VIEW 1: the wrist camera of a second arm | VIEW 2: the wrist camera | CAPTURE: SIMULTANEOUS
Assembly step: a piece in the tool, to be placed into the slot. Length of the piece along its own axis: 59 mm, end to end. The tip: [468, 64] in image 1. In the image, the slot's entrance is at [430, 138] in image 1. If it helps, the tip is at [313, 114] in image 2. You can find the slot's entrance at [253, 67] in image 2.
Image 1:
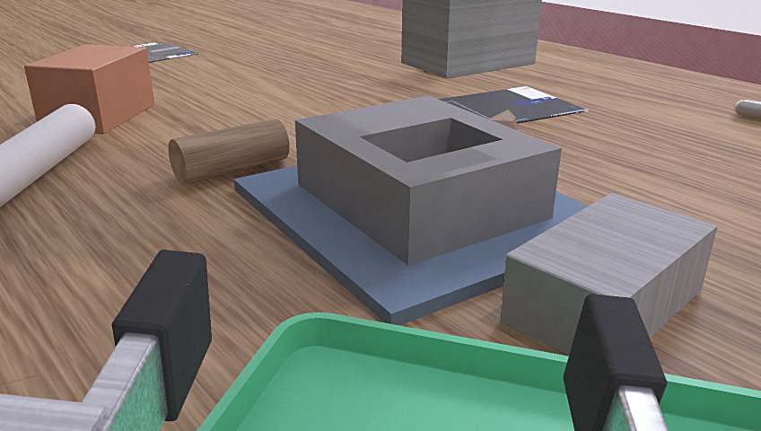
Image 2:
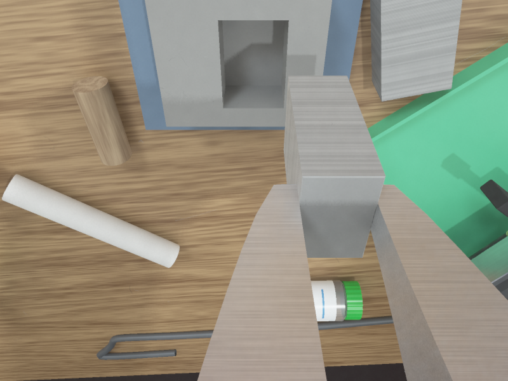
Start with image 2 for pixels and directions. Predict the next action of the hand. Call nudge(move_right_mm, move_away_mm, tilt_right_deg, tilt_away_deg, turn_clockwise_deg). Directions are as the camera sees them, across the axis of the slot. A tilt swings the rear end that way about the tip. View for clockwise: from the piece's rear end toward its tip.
nudge(-22.7, -8.7, 0, 0, 0)
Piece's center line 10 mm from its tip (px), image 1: [470, 29]
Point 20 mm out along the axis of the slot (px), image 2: [253, 88]
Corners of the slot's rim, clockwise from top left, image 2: [217, 20], [288, 20], [283, 108], [223, 108]
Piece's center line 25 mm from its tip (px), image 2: [320, 152]
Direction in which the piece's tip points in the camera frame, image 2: [0.00, -0.67, 0.75]
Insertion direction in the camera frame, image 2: [0.00, -0.67, 0.75]
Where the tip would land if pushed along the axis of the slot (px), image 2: [305, 78]
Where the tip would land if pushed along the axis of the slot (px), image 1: [462, 162]
